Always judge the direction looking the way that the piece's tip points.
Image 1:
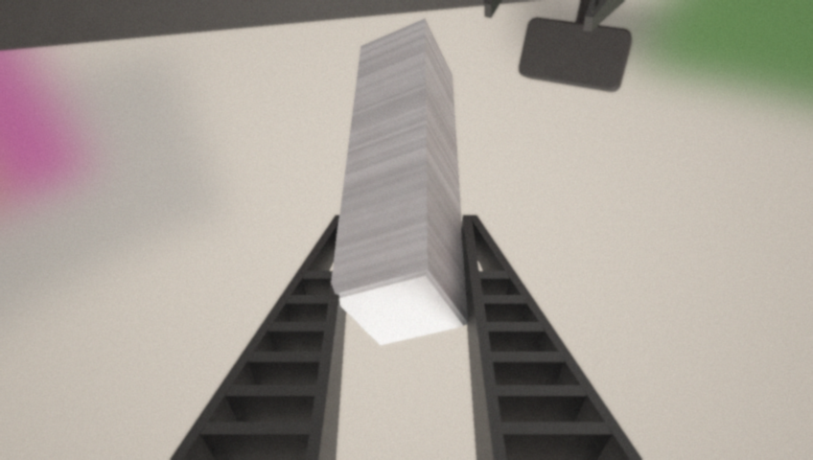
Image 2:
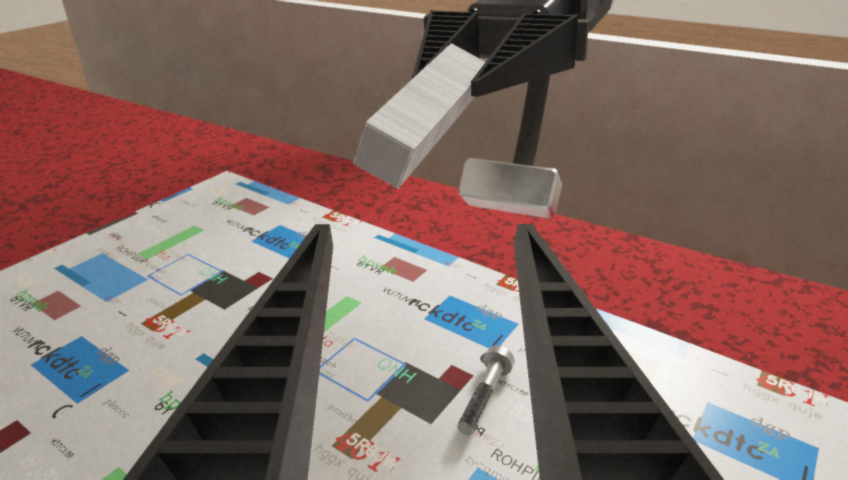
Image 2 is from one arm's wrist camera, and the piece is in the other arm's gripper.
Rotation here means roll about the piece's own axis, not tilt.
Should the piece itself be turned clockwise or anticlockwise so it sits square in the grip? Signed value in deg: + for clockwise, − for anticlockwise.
26

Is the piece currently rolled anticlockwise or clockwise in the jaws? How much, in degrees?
anticlockwise, 26 deg
